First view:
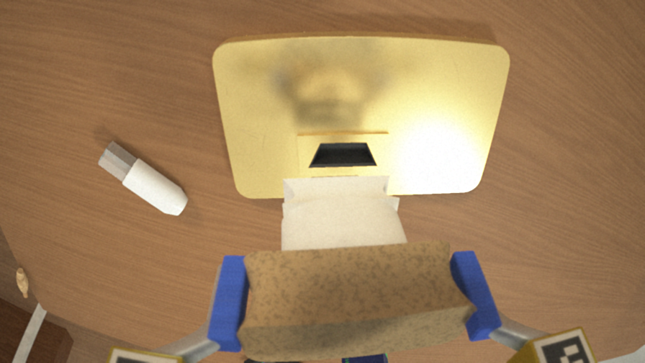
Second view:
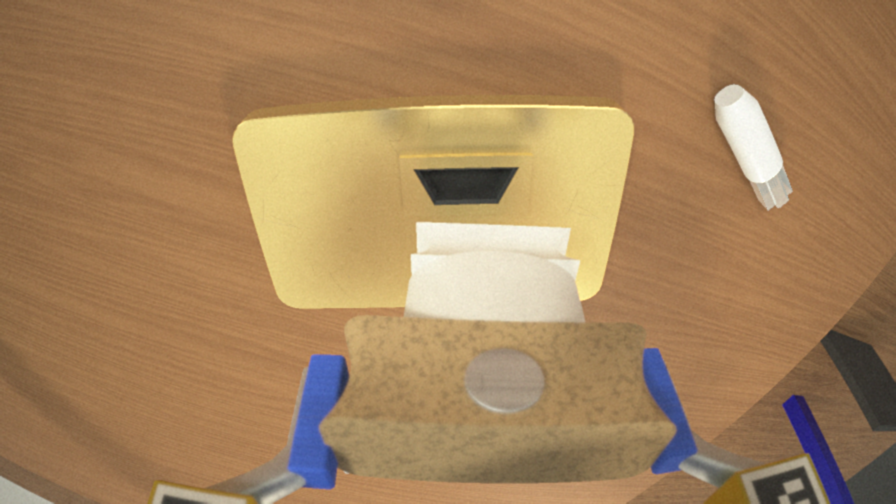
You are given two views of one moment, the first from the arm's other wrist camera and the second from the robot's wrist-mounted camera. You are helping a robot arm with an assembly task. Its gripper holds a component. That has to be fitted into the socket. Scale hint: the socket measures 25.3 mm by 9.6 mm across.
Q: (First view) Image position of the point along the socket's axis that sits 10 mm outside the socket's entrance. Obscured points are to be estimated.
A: [345, 169]
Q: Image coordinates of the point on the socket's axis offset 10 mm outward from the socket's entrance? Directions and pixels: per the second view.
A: [468, 206]
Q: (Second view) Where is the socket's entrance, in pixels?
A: [466, 186]
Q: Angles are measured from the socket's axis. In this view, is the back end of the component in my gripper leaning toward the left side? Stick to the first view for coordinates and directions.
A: No
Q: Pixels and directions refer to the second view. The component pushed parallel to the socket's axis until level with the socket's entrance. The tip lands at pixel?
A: [483, 192]
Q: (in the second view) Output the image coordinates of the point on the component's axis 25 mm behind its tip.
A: [494, 314]
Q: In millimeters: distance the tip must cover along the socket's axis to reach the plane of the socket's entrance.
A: 21.7 mm
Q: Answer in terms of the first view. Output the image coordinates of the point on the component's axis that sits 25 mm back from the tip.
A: [344, 240]
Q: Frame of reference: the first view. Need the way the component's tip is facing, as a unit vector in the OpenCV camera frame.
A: [-0.08, -0.61, 0.79]
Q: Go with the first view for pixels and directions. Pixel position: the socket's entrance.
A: [343, 155]
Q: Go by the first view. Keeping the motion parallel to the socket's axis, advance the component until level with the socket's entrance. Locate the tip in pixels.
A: [331, 150]
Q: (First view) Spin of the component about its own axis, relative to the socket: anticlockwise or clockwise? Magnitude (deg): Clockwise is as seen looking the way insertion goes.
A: 2° clockwise
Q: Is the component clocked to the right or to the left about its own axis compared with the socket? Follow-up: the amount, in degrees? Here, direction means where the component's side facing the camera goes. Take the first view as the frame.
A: 2° right
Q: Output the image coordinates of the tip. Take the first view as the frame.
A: [334, 185]
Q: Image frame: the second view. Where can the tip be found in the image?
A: [490, 239]
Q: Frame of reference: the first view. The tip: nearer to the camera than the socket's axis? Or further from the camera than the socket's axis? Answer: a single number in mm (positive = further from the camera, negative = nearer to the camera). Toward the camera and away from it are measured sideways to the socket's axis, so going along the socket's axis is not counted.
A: -2.5
